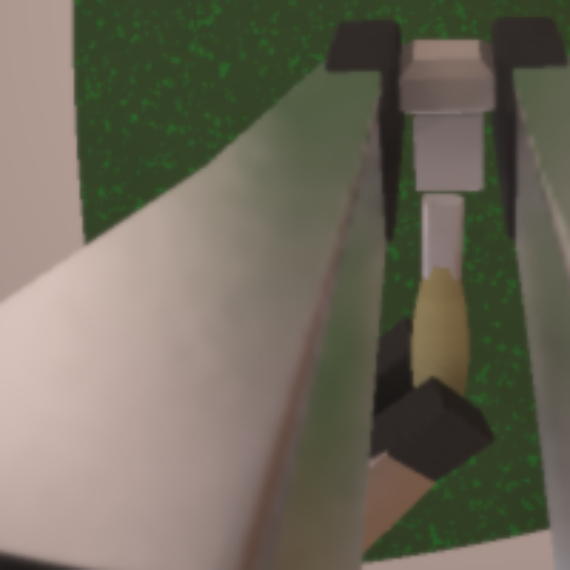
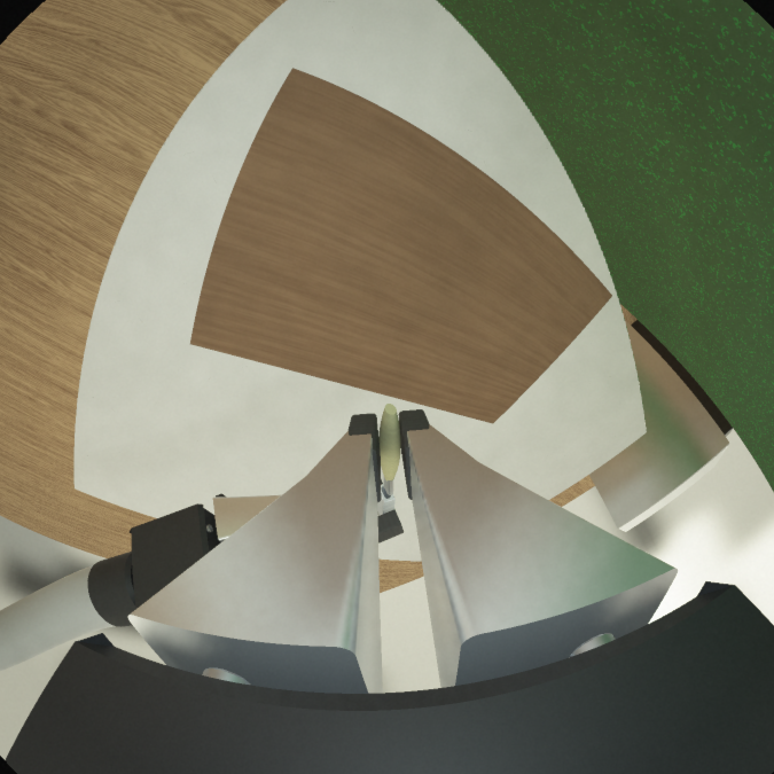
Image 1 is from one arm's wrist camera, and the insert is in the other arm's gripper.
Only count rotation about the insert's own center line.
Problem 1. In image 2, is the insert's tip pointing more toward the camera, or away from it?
away
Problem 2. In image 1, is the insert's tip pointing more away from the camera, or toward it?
toward
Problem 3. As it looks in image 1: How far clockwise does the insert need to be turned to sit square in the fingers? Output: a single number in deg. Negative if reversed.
-23.3
